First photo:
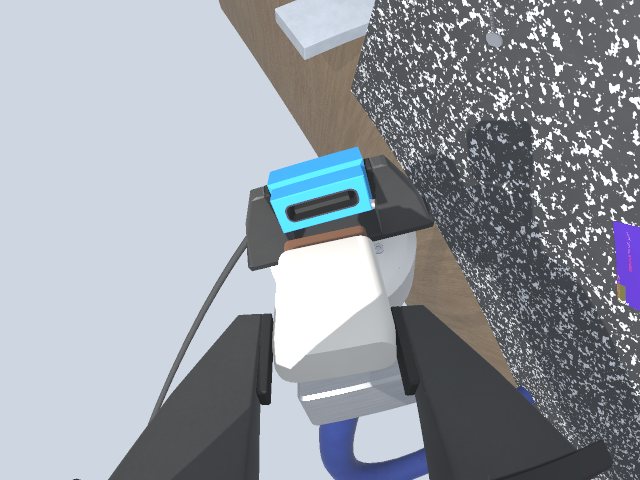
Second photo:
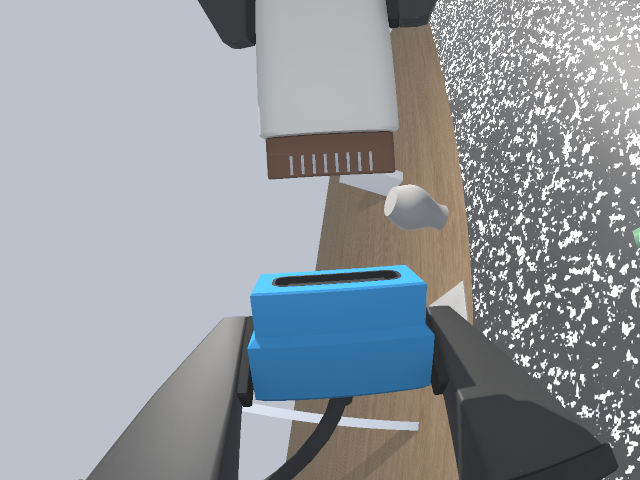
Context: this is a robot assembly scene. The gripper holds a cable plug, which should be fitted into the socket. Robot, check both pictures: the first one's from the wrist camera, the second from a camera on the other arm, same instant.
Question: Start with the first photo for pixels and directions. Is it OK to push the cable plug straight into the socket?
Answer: No. Roll the cable plug 3.2° anticlockwise, as seen from its tail end. Then push it straight in.
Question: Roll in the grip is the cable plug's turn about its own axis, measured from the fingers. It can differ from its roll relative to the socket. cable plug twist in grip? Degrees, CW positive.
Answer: -11.6°
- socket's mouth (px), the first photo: (322, 205)
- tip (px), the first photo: (325, 240)
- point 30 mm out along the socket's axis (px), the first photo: (327, 260)
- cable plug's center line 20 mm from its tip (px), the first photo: (329, 287)
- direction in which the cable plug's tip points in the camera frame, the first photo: [-0.04, -0.58, 0.81]
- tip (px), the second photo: (331, 175)
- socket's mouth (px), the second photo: (336, 278)
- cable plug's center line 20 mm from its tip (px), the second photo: (325, 75)
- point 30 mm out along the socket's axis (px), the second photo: (328, 126)
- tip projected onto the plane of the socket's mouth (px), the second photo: (336, 278)
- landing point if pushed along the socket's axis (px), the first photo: (322, 205)
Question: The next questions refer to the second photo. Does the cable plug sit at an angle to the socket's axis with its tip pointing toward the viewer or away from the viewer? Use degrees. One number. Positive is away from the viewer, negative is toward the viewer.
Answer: -0.4
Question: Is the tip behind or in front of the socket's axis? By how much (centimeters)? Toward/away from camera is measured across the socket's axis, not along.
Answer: 0.00 cm
